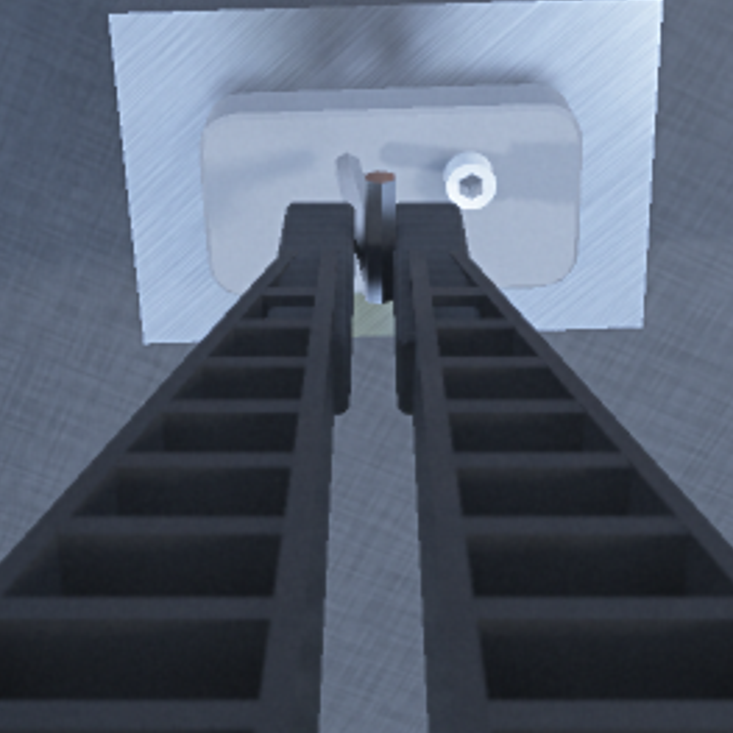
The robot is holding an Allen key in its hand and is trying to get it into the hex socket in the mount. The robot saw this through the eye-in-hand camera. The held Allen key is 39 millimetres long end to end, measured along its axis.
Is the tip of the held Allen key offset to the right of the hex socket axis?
No

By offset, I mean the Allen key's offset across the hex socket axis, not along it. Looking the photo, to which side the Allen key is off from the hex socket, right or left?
Left

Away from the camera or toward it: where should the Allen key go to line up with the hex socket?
Away from it

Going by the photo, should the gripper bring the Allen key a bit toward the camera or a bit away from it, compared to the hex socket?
A bit away from the camera, 6.6 mm.

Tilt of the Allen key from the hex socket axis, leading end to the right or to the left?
Left
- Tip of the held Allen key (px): (346, 164)
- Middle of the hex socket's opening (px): (471, 186)
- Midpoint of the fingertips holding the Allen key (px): (373, 233)
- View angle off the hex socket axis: 23.6°
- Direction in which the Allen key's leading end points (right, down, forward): [-0.12, -0.35, 0.93]
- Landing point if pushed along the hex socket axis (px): (346, 159)
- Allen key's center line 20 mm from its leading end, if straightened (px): (346, 222)
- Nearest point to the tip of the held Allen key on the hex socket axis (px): (472, 191)
